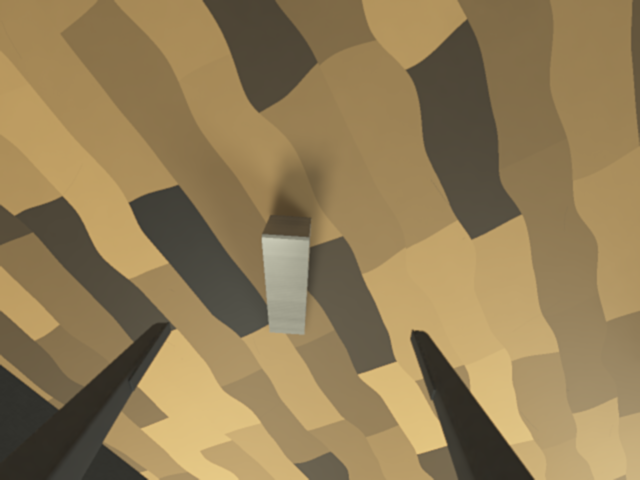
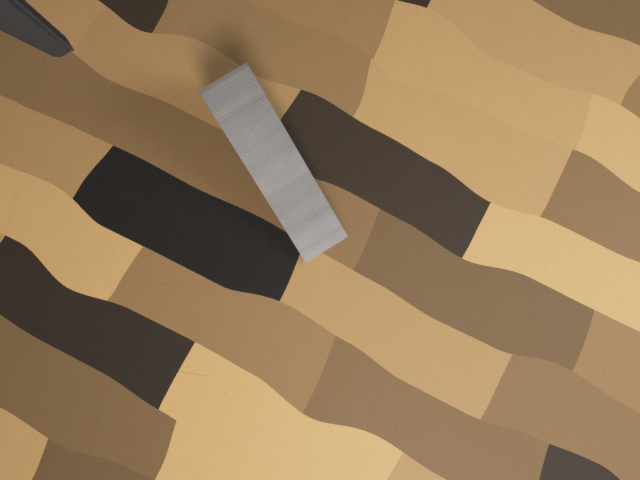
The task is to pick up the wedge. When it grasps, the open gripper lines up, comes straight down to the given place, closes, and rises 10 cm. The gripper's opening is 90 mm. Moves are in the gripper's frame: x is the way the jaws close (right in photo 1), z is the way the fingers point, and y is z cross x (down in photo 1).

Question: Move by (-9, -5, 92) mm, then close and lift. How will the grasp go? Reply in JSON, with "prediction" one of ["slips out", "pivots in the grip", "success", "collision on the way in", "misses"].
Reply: {"prediction": "success"}
